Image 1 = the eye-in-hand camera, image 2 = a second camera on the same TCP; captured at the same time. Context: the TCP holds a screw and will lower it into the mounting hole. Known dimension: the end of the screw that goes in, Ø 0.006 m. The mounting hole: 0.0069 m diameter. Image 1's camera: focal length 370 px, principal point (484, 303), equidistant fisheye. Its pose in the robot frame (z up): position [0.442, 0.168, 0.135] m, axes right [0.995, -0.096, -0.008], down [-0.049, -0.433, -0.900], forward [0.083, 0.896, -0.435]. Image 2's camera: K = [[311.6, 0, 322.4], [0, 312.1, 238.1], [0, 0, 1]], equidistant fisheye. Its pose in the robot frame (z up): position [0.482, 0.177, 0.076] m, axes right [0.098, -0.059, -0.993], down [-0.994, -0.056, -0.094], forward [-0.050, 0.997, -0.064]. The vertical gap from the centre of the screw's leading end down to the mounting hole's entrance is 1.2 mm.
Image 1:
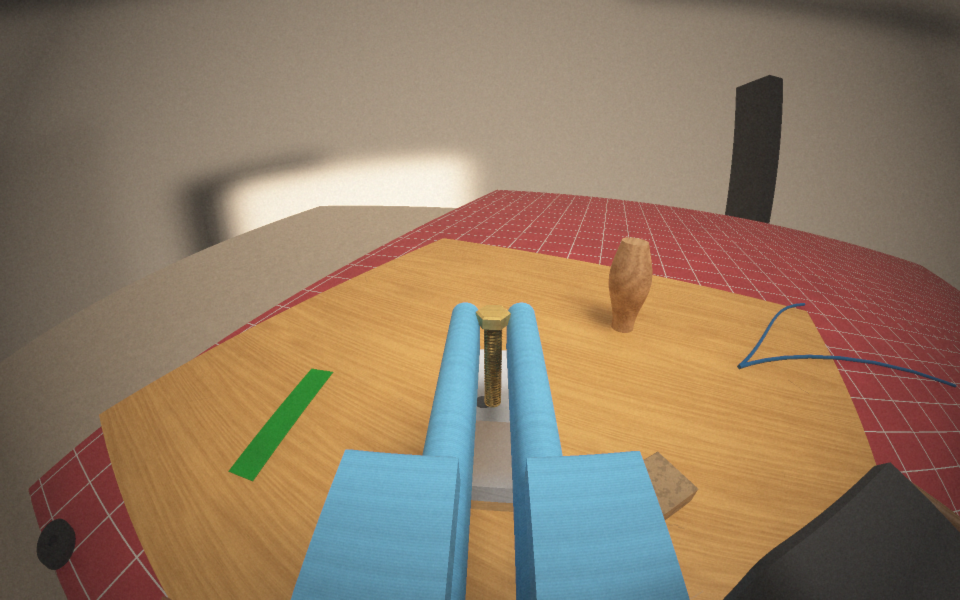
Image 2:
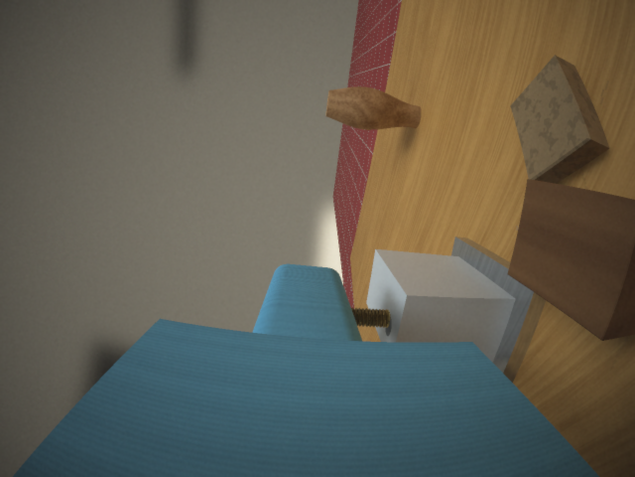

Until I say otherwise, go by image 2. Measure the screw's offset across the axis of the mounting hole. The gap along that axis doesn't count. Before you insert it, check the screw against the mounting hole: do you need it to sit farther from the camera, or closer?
Farther

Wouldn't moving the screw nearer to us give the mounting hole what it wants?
No
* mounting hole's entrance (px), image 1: (483, 401)
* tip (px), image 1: (492, 402)
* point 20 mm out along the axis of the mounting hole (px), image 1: (483, 356)
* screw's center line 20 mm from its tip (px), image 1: (492, 356)
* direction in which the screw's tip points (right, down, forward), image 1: [0.01, 0.90, 0.44]
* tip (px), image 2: (387, 318)
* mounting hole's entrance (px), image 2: (388, 325)
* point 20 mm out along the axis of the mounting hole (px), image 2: (326, 322)
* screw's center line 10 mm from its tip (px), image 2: (356, 317)
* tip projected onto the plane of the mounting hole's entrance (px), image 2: (391, 318)
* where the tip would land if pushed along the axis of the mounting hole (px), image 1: (492, 404)
